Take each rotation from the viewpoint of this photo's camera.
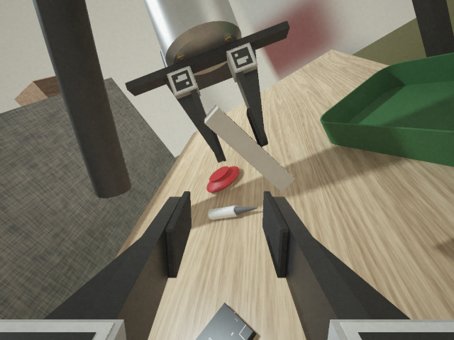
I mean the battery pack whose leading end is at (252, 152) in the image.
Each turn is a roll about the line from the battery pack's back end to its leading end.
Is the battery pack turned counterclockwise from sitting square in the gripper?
Yes
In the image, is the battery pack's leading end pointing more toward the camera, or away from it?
Toward
